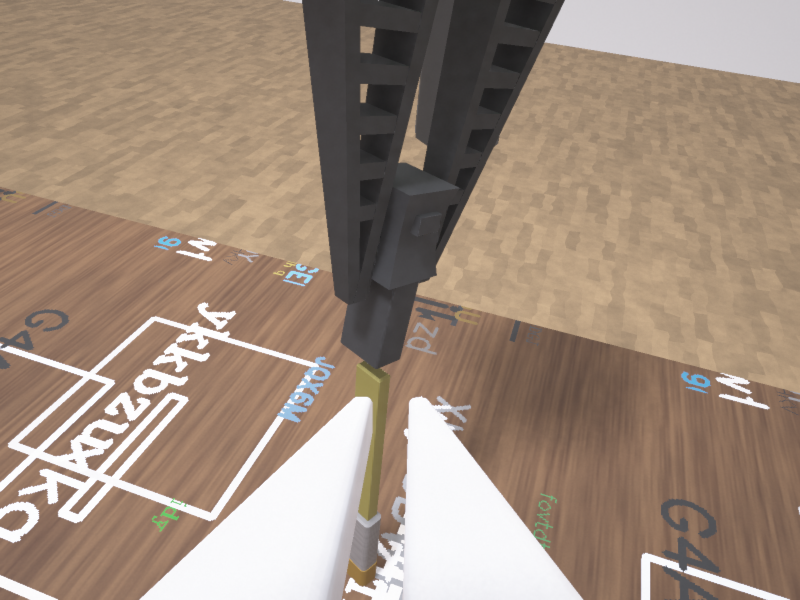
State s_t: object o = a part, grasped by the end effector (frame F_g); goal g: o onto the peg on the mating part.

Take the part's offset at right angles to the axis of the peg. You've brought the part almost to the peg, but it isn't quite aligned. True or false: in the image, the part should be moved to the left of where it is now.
False
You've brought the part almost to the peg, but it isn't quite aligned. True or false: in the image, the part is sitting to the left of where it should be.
True
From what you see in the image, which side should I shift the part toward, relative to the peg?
The right
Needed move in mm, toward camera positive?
1.0 mm
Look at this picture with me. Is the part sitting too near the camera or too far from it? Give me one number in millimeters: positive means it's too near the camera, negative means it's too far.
-1.0 mm
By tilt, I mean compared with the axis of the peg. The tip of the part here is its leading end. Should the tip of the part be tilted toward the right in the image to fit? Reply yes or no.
yes
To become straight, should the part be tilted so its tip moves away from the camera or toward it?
It should be tilted so its tip moves away from the camera.
